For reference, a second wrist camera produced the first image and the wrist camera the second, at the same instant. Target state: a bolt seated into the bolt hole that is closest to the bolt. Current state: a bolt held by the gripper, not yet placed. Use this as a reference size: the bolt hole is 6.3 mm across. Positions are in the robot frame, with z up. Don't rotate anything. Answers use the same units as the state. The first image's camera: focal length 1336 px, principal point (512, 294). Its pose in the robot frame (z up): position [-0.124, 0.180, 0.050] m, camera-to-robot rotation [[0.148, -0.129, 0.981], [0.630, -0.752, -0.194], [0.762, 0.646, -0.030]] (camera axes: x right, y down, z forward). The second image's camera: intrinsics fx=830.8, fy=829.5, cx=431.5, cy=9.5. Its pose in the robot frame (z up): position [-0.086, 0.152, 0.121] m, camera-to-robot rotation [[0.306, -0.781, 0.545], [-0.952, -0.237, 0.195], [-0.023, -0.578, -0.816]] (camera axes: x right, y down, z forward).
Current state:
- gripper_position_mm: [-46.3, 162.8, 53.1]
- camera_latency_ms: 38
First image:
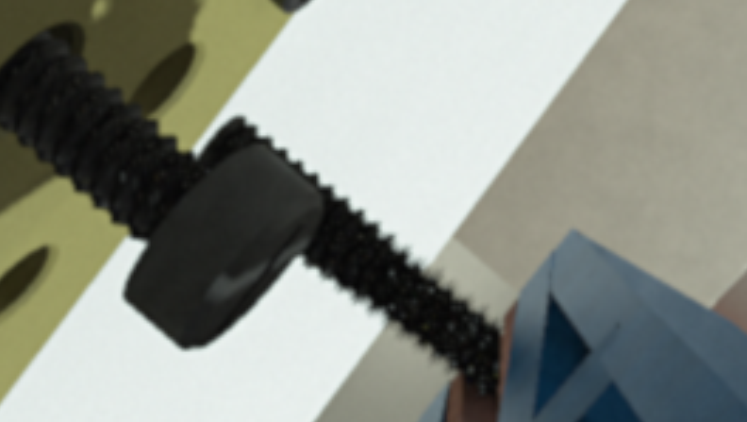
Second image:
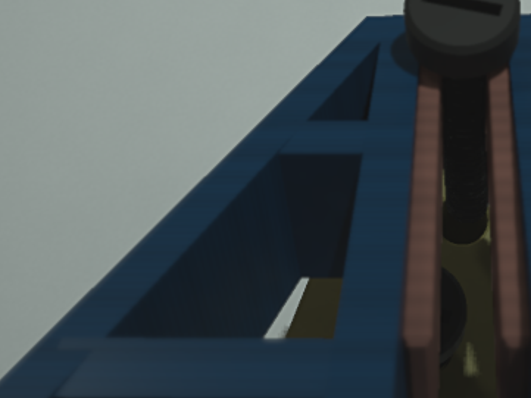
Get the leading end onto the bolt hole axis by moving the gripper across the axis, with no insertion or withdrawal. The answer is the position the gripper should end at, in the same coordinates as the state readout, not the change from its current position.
[-46.4, 163.4, 53.1]

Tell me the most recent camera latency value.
38 ms
